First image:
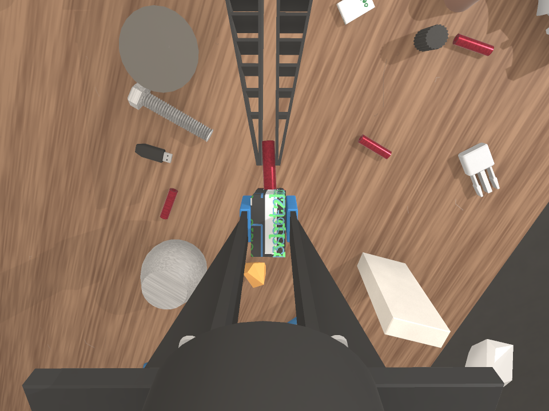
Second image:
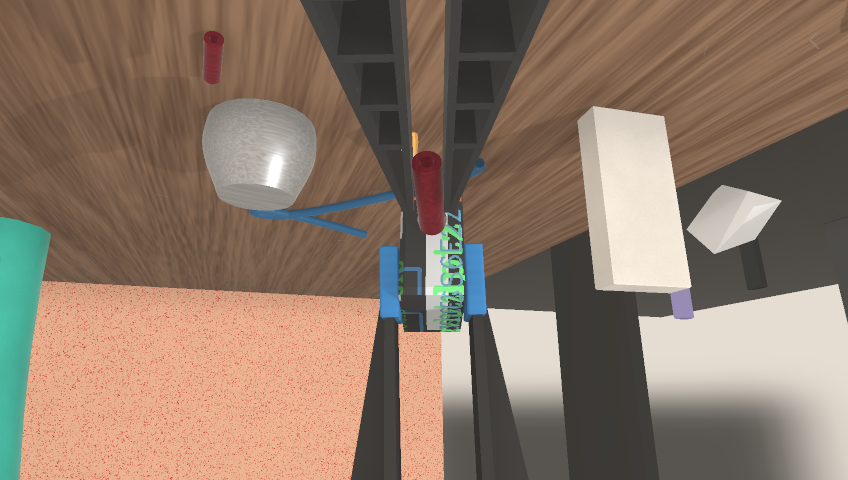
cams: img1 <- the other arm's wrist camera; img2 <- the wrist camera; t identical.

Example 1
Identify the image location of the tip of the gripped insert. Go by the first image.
(270, 189)
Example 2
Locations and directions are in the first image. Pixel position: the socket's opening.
(270, 189)
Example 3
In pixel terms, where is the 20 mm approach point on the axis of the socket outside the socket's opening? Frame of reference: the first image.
(270, 156)
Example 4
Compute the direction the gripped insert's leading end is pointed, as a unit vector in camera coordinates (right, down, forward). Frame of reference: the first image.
[0.04, 0.99, 0.09]
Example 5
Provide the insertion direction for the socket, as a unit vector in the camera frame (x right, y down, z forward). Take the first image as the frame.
[-0.01, 0.99, 0.16]
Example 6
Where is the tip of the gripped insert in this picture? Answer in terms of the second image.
(432, 224)
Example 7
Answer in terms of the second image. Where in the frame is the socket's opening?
(432, 218)
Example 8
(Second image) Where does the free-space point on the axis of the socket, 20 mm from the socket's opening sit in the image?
(431, 181)
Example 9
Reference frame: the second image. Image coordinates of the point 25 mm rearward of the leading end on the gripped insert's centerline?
(427, 170)
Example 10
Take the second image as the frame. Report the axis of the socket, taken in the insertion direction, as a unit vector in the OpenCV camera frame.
[0.01, 0.47, 0.88]
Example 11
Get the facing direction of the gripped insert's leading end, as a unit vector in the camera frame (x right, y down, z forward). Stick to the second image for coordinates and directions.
[0.06, 0.53, 0.84]
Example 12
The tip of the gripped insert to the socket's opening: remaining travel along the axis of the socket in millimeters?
0.5 mm
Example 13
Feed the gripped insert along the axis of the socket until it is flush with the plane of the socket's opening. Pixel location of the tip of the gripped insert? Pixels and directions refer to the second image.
(432, 225)
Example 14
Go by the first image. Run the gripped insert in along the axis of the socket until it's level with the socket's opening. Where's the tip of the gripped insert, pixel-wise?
(270, 190)
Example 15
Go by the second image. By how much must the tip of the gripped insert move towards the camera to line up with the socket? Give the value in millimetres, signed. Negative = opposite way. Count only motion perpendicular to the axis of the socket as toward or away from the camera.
-2.2
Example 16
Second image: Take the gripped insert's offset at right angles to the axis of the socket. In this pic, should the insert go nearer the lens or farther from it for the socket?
Farther
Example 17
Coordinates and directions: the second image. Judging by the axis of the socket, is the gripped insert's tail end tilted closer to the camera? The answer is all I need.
no
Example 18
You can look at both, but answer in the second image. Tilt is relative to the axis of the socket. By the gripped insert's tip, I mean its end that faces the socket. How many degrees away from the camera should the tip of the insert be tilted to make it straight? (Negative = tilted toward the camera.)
4°
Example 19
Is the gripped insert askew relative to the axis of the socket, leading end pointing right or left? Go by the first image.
right
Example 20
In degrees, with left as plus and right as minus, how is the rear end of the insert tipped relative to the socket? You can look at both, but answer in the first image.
+3°
